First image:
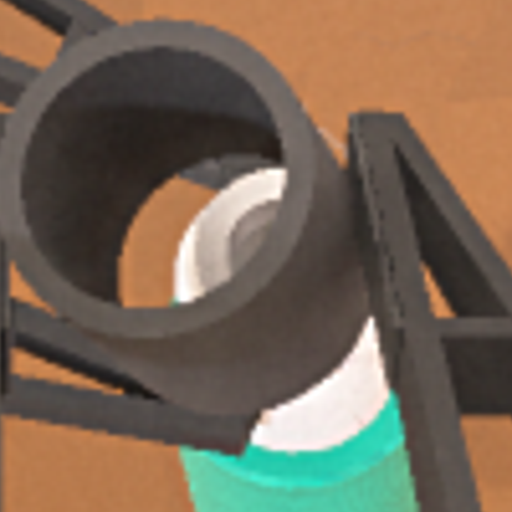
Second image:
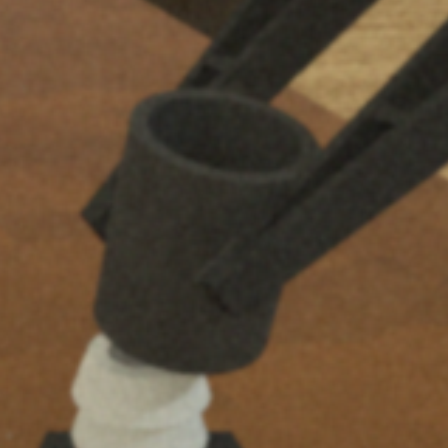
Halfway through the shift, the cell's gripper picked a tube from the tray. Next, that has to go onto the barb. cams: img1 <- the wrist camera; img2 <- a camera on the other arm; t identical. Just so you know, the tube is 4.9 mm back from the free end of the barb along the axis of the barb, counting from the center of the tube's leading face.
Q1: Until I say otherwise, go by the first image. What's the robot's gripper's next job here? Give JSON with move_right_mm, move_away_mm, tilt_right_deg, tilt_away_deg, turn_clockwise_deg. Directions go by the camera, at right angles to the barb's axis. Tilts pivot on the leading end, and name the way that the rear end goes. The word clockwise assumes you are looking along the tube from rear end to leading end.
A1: {"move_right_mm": 3.8, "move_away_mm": 2.8, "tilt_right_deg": 10, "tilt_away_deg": 4, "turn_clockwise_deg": 0}
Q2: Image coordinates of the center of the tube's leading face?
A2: [235, 271]
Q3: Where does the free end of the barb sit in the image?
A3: [283, 251]
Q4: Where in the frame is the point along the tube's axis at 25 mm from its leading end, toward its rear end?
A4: [155, 180]
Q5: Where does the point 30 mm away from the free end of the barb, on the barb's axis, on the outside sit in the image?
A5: [266, 100]
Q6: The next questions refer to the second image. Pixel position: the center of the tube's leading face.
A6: [180, 323]
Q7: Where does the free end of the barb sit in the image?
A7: [142, 351]
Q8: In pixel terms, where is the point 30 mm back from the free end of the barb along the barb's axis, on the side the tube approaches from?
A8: [151, 123]
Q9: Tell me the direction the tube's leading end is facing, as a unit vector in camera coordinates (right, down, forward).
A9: [-0.14, 0.79, 0.59]
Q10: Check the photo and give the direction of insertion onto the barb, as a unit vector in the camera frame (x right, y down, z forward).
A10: [0.00, 0.86, 0.50]
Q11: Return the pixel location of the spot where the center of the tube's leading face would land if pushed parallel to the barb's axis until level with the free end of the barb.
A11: [178, 358]
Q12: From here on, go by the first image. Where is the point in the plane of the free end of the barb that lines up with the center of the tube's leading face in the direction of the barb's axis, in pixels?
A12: [238, 292]
